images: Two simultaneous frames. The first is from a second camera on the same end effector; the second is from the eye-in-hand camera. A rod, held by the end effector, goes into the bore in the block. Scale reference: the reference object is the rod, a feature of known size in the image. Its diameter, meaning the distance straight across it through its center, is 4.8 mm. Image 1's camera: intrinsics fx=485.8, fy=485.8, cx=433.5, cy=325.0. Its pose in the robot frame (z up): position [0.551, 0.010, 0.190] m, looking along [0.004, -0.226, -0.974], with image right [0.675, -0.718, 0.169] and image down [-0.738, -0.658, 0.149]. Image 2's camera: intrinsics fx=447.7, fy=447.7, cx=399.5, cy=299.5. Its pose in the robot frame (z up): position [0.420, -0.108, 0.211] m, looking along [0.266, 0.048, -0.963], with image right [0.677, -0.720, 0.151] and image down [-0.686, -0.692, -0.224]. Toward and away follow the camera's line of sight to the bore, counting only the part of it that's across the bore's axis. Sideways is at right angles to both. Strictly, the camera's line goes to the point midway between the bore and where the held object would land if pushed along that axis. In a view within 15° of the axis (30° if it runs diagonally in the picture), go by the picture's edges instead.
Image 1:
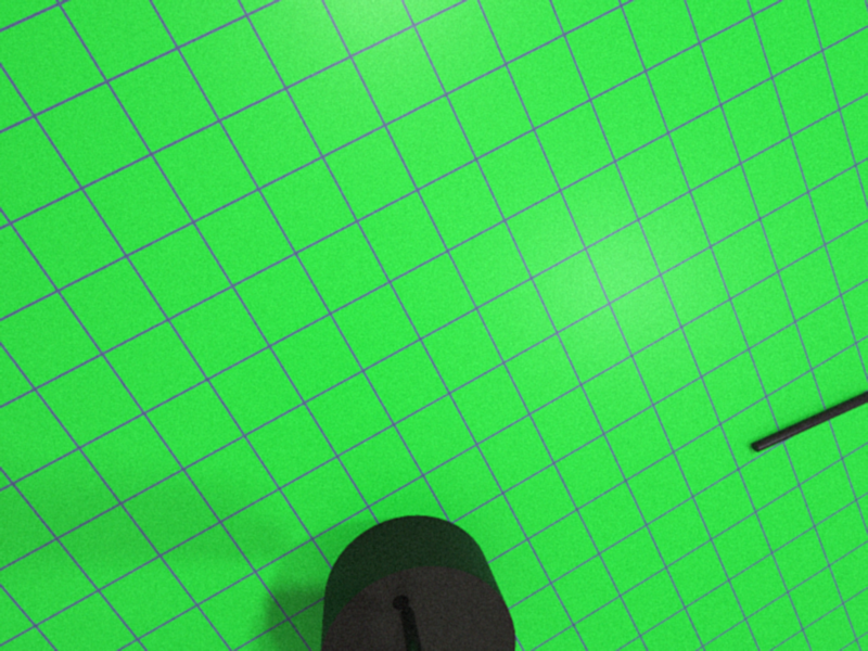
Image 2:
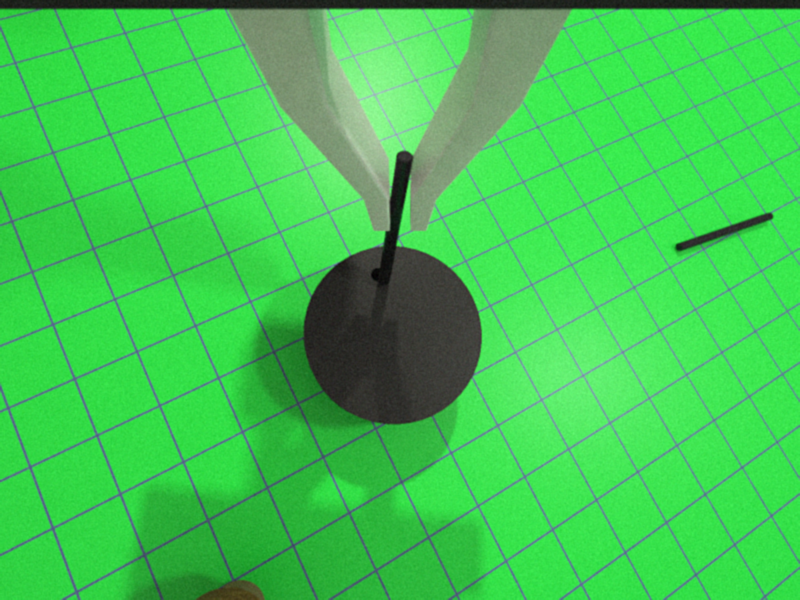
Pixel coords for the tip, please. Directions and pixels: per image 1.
(407, 613)
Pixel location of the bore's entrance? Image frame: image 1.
(400, 602)
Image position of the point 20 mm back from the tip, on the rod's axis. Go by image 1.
(412, 643)
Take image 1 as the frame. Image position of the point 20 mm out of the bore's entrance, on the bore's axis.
(407, 647)
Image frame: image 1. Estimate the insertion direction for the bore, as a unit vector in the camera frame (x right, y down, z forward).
[-0.17, -0.15, 0.97]
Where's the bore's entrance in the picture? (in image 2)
(378, 274)
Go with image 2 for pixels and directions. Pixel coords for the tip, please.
(383, 281)
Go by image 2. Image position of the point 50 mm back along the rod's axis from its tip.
(398, 197)
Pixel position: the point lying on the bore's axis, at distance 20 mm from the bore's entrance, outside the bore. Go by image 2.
(383, 259)
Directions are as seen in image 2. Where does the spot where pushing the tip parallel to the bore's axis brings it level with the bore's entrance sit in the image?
(383, 282)
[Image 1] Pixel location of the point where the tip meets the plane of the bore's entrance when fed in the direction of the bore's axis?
(406, 609)
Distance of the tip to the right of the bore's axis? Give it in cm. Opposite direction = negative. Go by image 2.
0.32
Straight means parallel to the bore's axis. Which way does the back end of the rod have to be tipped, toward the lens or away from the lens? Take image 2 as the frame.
Toward the lens
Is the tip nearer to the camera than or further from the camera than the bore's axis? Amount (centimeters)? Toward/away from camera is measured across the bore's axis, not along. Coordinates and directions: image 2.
nearer, 0.22 cm
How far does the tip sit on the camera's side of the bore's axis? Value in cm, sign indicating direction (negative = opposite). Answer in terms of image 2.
0.22
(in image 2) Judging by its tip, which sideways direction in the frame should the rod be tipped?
Left
